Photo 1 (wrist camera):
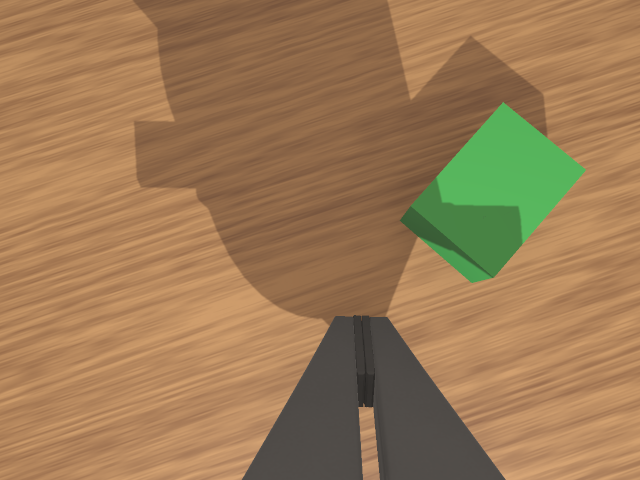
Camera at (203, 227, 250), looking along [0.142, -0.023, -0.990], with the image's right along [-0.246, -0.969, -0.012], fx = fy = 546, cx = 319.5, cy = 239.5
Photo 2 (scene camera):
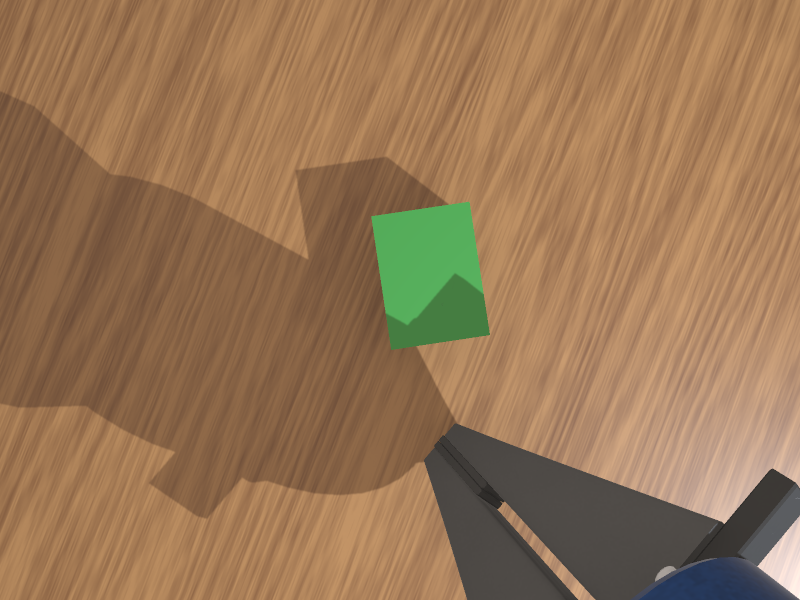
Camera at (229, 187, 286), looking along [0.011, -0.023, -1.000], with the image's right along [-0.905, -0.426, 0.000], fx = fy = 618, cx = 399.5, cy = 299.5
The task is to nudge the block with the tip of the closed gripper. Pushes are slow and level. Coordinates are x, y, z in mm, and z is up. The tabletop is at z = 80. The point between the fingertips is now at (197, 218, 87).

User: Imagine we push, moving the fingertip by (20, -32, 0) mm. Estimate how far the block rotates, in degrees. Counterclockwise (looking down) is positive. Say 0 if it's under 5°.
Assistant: 0

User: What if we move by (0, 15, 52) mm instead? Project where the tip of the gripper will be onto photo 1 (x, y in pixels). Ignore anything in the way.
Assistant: (301, 355)
